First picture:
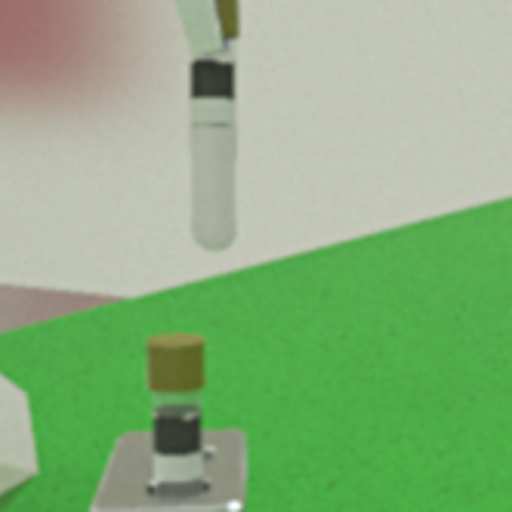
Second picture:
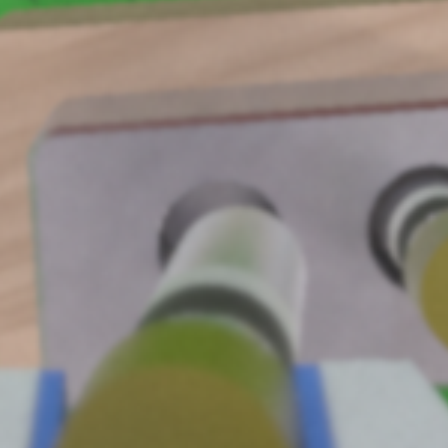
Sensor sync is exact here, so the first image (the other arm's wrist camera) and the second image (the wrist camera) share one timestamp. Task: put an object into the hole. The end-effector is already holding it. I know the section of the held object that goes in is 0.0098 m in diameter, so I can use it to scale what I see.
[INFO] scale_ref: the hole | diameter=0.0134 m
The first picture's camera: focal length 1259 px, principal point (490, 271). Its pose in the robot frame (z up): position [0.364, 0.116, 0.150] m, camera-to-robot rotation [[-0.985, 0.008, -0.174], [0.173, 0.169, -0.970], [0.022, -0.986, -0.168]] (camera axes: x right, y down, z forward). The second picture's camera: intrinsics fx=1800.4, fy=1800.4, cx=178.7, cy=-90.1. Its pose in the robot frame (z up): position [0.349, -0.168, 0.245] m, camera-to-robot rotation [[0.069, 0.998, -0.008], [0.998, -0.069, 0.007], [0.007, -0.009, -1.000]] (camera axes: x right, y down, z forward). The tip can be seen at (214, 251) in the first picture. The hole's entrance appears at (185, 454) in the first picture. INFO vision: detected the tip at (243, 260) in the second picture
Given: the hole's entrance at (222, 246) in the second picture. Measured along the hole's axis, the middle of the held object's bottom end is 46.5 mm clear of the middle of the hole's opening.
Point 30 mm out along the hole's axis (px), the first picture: (182, 324)
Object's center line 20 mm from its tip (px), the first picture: (213, 159)
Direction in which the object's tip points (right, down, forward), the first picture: [-0.01, 1.00, 0.07]
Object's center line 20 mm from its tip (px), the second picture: (225, 318)
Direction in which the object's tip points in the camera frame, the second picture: [0.09, 0.00, 1.00]
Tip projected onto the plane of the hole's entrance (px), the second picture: (224, 176)
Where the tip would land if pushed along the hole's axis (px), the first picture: (217, 454)
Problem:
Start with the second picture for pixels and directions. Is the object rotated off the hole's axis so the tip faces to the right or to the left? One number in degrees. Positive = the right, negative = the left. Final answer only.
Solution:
+6
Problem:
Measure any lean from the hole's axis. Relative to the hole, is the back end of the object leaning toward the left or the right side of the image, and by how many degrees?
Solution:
Toward the left side, 6 degrees
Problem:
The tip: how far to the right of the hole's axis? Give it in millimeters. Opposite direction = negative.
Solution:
0
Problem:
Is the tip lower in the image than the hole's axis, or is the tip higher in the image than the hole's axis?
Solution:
Higher
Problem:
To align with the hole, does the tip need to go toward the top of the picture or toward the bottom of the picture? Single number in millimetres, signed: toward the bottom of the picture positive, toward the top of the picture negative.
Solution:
+7
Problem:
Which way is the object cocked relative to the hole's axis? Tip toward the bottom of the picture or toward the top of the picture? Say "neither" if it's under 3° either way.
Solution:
neither
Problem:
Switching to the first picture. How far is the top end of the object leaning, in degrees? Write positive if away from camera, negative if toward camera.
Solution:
+6°
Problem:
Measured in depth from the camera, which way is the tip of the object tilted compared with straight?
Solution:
Toward the camera
